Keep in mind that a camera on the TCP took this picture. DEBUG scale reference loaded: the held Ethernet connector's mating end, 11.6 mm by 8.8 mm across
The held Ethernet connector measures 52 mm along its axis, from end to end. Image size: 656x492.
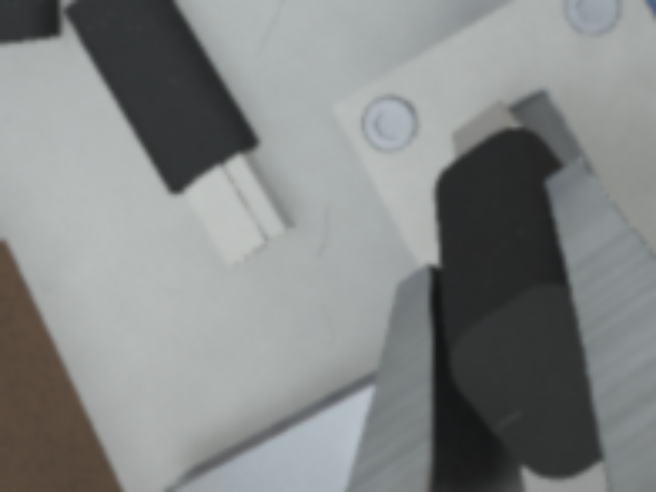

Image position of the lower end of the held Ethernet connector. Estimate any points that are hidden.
(506, 154)
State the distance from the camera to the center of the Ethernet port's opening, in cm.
19.5 cm
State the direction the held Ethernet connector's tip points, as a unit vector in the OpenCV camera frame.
[0.00, -0.23, 0.97]
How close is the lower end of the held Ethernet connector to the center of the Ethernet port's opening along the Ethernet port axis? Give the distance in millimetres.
Can't tell exactly when looking along the axis: probably 0 to 15 mm. A look from the side would help.
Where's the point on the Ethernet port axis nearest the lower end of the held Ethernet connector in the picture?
(532, 152)
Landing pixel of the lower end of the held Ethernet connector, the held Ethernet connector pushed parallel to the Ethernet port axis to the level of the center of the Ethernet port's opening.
(519, 149)
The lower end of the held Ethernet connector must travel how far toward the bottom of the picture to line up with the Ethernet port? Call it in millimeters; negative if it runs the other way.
-0.3
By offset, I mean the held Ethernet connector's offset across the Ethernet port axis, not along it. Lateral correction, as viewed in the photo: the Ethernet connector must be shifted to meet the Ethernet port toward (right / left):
Right
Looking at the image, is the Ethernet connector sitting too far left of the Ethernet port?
Yes
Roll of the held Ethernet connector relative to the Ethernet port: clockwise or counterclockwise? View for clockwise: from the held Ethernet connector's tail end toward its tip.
Counterclockwise
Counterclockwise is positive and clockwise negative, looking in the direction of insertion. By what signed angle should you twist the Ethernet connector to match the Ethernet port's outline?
-5°
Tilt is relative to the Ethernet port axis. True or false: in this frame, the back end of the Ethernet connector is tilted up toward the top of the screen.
False
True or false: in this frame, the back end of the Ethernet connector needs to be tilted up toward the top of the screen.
True
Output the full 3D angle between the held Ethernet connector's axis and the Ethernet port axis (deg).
21 degrees
